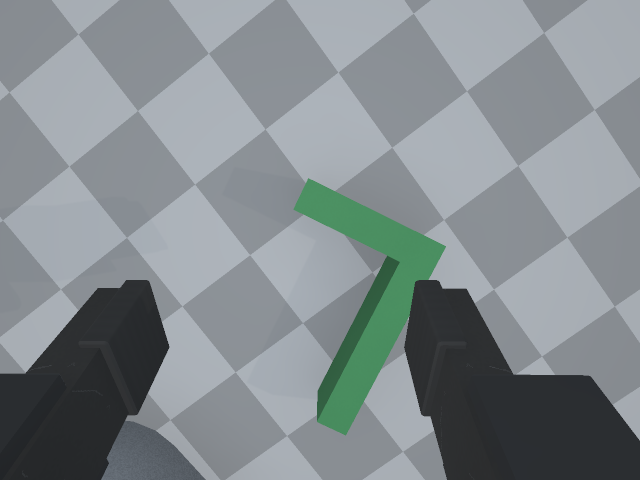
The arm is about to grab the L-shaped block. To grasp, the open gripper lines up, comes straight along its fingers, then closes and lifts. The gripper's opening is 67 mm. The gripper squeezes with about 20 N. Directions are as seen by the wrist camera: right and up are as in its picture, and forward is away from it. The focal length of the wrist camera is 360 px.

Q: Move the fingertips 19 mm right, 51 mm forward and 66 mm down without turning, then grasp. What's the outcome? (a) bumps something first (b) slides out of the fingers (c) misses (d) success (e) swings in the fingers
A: c

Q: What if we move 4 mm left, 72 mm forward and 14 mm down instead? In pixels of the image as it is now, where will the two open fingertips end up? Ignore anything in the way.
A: (219, 312) and (361, 312)

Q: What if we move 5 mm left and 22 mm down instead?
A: (143, 395) and (391, 396)

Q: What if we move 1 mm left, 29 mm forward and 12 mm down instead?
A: (193, 331) and (384, 331)
